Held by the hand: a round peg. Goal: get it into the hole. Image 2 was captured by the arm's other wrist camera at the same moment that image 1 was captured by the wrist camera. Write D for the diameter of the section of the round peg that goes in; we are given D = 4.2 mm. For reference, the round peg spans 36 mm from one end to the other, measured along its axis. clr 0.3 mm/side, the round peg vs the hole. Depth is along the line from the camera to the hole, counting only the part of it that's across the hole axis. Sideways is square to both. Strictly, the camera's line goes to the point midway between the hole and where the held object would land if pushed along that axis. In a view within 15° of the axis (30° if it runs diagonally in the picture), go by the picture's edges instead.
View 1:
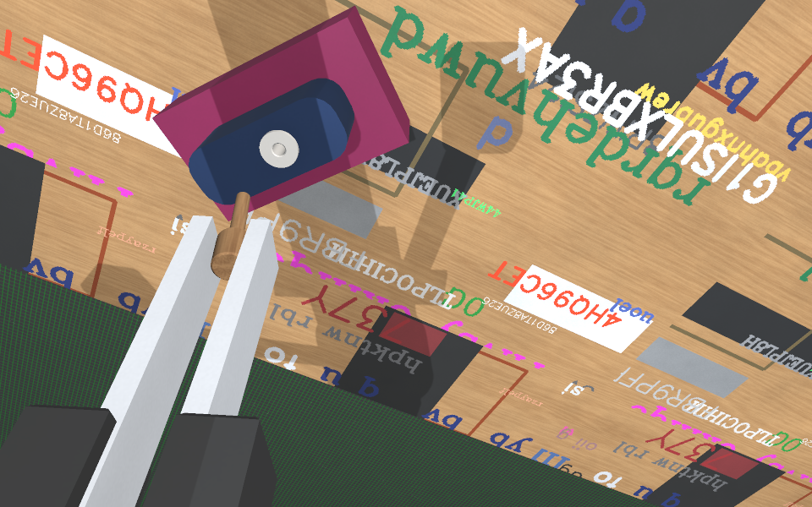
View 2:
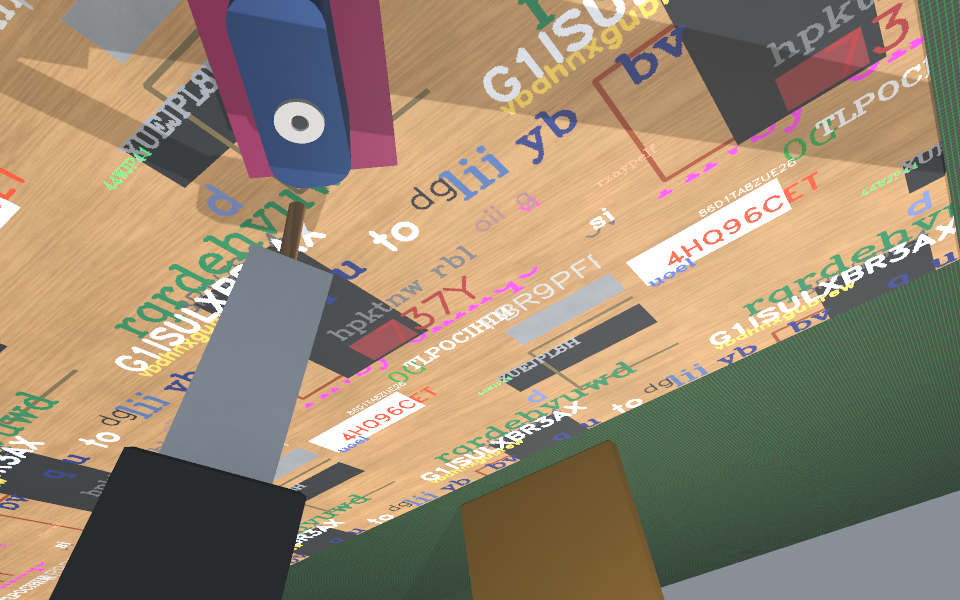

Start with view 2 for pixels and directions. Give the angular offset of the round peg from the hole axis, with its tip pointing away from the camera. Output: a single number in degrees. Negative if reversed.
-8
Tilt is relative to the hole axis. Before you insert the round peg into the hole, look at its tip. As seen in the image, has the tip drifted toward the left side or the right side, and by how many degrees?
The right side, 6 degrees
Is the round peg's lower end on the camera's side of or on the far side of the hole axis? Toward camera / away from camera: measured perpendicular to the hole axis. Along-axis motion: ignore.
camera's side
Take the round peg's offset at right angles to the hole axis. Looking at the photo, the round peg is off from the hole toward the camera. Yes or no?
Yes
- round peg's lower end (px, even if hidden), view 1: (243, 196)
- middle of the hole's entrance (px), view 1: (278, 150)
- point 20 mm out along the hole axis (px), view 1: (265, 172)
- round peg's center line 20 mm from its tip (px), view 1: (236, 233)
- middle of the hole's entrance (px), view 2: (299, 123)
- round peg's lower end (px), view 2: (297, 205)
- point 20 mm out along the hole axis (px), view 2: (297, 166)
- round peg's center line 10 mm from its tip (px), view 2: (291, 236)
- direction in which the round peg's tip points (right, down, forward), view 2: [-0.01, -0.84, 0.54]
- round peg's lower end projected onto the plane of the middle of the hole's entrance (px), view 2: (301, 116)
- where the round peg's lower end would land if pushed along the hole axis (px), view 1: (272, 149)
